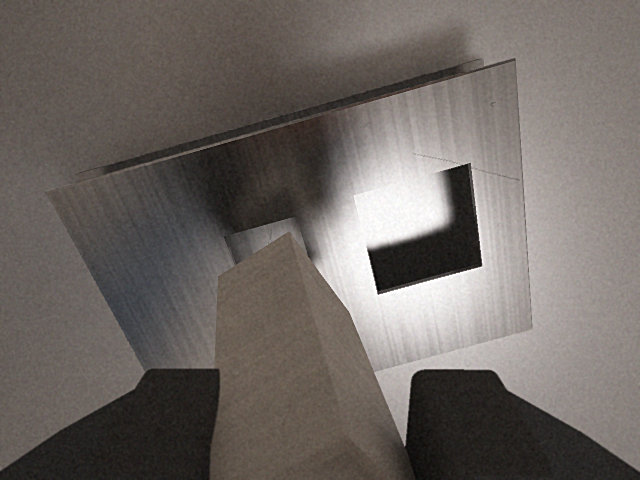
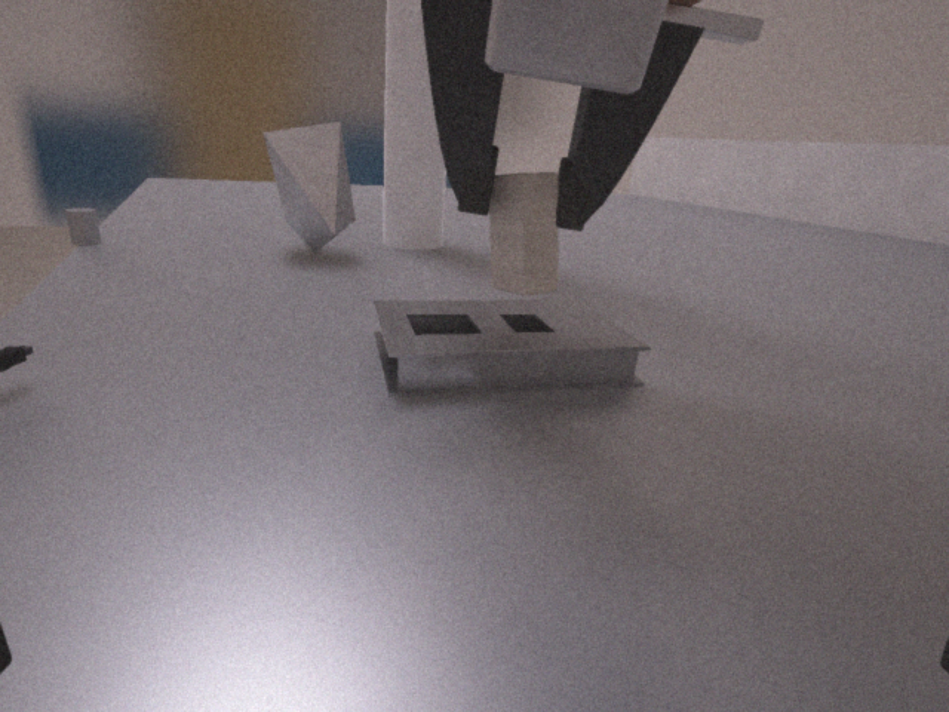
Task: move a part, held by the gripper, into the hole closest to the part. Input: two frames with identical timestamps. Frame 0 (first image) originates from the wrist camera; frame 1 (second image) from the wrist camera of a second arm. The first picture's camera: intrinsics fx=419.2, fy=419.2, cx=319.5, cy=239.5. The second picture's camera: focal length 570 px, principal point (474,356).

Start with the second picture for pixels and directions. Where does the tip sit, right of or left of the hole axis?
left

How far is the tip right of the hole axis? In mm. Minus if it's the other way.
-2.1

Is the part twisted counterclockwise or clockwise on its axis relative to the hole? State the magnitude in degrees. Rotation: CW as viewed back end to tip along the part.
16.8° counterclockwise

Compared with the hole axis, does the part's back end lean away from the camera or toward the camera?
away

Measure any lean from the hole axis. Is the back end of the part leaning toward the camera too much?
No

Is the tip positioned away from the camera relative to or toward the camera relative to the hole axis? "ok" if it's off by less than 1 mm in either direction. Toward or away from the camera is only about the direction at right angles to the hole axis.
toward

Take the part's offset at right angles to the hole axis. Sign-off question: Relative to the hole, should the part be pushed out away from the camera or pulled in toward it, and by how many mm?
Out away from the camera, 3.0 mm

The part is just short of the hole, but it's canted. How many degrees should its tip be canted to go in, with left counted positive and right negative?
+6.2°

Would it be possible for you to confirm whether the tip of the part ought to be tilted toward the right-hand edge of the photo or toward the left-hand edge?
It ought to be tilted toward the left-hand edge.

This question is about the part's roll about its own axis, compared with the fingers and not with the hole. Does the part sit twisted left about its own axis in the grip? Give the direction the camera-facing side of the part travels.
no

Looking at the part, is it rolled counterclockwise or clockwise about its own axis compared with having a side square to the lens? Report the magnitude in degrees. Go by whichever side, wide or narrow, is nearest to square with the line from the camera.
35.3° counterclockwise
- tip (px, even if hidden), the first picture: (287,293)
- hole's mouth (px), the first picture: (275,273)
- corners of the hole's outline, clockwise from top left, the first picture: (223,236), (295,216), (323,306), (257,324)
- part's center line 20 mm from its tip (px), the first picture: (303,369)
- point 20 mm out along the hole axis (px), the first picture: (275,325)
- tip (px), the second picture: (523,290)
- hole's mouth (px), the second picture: (526,323)
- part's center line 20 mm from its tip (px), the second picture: (523,237)
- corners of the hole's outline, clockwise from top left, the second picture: (498,314), (535,314), (555,331), (515,332)
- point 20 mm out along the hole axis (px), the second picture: (531,273)
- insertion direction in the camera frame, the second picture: [-0.06, 0.94, 0.35]
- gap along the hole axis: 13.7 mm
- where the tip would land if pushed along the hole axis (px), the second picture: (520,324)
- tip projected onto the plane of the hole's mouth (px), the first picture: (286,261)

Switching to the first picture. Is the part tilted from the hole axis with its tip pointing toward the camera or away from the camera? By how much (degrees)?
4.4° toward
